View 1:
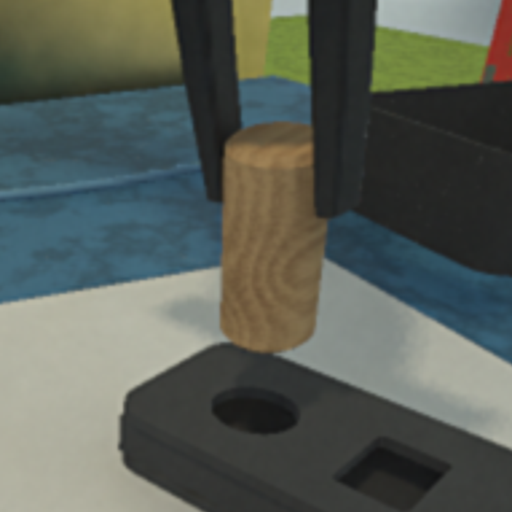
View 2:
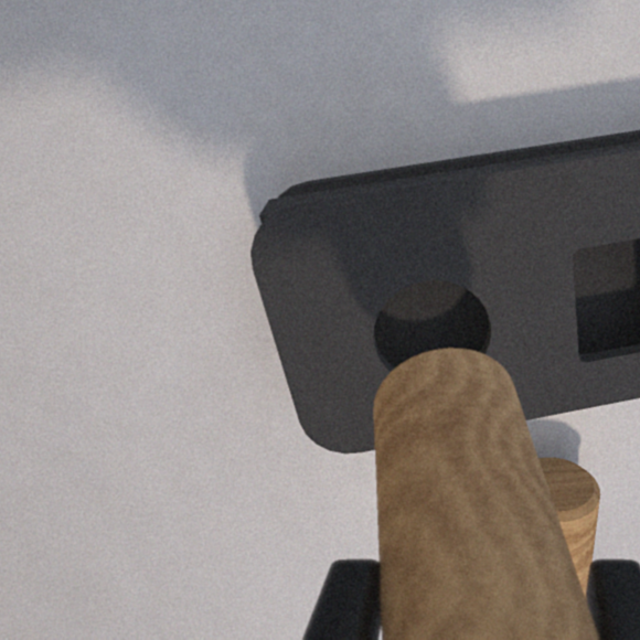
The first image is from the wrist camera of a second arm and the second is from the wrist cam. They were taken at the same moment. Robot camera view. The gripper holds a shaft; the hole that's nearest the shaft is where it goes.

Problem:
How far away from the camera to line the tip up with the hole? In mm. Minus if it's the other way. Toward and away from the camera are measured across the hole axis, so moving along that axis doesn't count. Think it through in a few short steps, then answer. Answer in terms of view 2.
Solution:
View 2: tip at (444, 399), hole at (433, 335)
View 1: tip at (266, 330), hole at (255, 409)
Let g be the gap along the axis, d the offset away from view 2's camera, and s the offset to the right in view 2
s ≈ 0.0 mm
In view 2 it looks 12.5 mm out along the axis: 0.46 g + 0.89 d = 12.5
In view 1 it looks 23.0 mm out along the axis: 0.86 g - 0.45 d - 0.25 s = 23.0
Solving: g = 26.8 mm, d = 0.2 mm
Final answer: -0.2
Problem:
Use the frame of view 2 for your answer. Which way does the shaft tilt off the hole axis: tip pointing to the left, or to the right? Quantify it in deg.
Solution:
0 degrees
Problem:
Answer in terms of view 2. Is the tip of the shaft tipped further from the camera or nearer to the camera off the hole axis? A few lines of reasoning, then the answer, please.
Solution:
If it were straight, the shaft would be seen about 33° from end-on
It's seen about 41° from end-on
Its back end leans 41 - 33 = 8° further from the camera, so its tip points nearer to the camera
Final answer: nearer
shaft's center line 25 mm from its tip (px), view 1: (272, 252)
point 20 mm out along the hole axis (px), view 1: (263, 351)
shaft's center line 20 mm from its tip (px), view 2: (459, 478)
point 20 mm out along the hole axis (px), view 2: (441, 379)
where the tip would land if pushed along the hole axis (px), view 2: (433, 335)
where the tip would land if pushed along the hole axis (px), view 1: (254, 409)
